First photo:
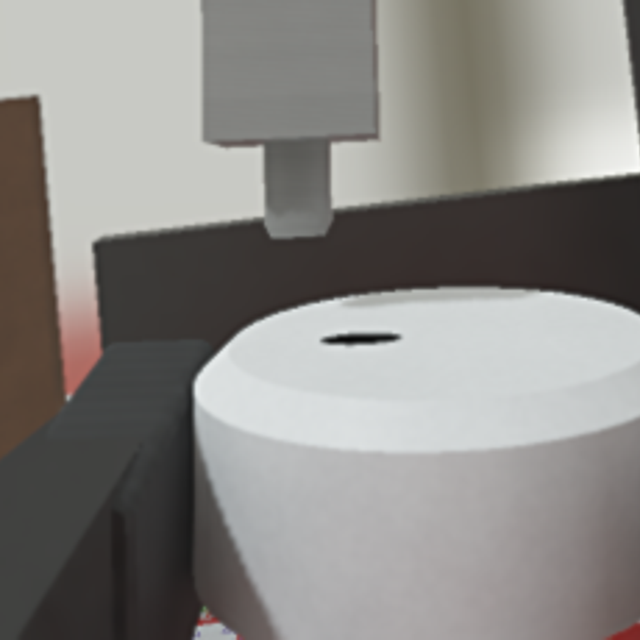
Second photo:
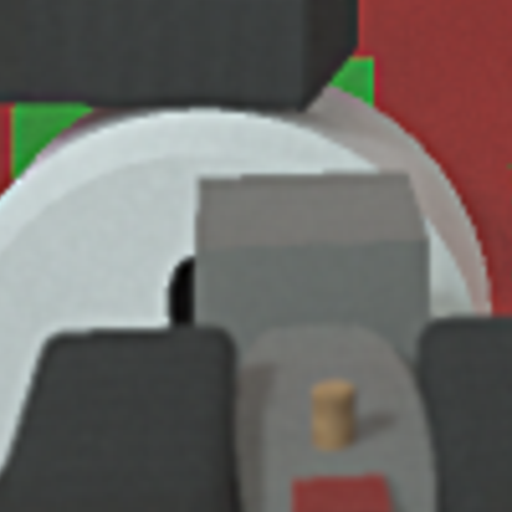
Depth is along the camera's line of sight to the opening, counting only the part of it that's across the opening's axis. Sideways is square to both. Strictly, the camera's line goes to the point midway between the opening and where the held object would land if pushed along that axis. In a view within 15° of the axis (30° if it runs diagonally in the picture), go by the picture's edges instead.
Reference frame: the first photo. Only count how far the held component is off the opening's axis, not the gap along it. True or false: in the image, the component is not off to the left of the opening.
False

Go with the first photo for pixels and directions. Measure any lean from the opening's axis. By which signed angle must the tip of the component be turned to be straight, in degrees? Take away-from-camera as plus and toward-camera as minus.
+8°

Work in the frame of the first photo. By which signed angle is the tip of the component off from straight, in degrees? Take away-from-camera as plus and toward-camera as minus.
-8°

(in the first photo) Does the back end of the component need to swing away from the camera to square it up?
No

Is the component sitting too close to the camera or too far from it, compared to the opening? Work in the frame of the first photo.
Too far

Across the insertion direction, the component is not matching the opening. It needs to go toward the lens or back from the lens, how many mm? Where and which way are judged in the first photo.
Toward the lens, 8 mm.
